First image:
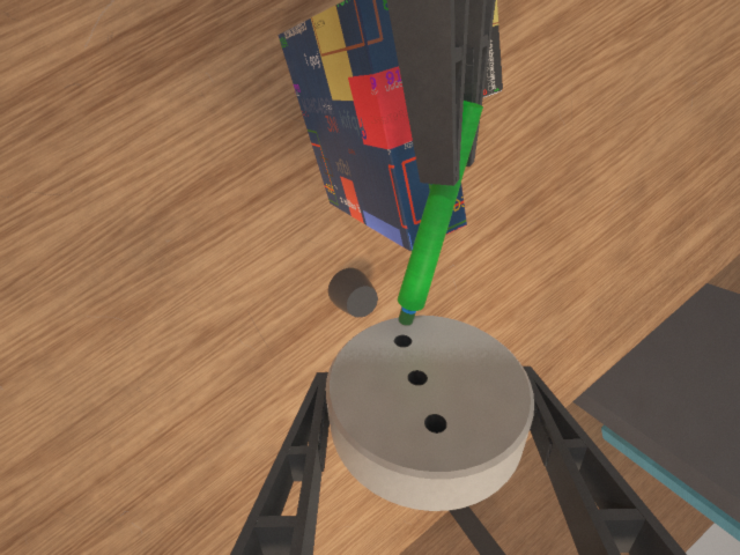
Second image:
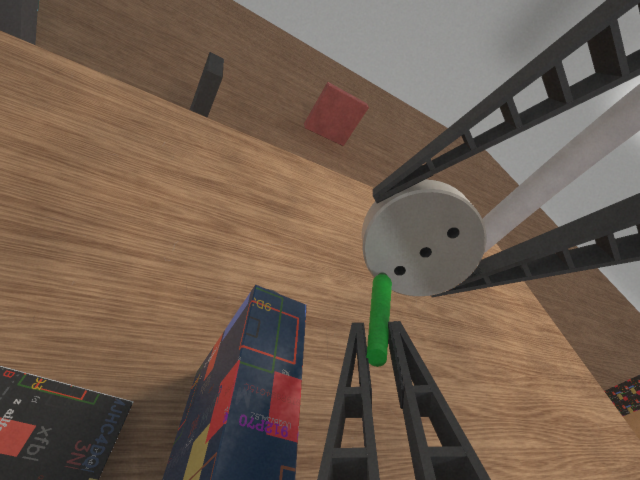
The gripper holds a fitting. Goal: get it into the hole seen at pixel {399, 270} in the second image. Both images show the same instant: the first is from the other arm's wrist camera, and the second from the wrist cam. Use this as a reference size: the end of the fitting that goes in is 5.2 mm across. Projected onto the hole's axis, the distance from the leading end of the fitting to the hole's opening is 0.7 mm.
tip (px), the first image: (405, 320)
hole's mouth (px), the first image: (402, 341)
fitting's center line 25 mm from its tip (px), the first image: (423, 259)
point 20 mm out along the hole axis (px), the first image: (403, 291)
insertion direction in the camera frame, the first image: [0.03, 0.82, 0.57]
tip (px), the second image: (382, 276)
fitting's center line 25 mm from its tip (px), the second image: (381, 297)
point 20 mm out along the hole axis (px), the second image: (405, 293)
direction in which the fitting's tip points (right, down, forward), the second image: [0.19, -0.28, 0.94]
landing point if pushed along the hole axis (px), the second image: (382, 276)
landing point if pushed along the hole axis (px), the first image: (405, 322)
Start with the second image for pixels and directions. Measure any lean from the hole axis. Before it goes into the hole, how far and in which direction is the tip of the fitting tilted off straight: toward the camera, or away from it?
11° away from the camera
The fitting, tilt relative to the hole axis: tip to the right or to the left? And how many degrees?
4° right
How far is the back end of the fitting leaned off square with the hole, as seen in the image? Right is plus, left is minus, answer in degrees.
-4°
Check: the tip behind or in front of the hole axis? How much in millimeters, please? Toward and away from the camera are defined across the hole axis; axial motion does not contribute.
1.4 mm behind
